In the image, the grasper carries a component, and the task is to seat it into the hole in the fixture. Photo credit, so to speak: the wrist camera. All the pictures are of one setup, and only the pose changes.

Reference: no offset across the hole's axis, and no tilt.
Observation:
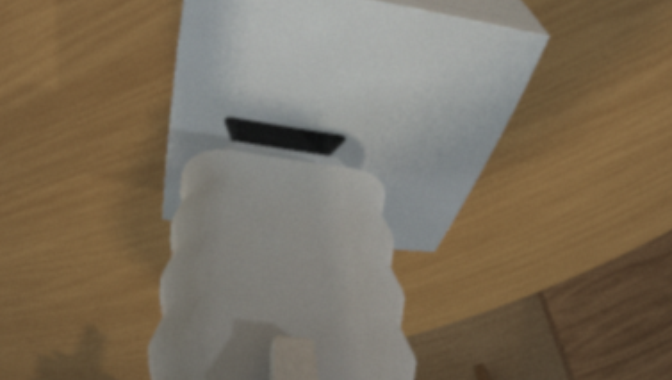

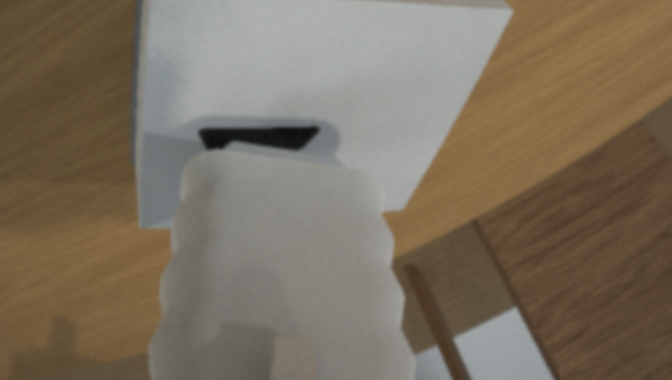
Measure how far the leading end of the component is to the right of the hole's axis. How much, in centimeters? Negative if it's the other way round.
+0.41
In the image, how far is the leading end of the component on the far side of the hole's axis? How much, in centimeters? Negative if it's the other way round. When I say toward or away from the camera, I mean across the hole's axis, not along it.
+0.15
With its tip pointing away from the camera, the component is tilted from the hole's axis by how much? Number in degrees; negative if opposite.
+11
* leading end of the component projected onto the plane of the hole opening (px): (276,139)
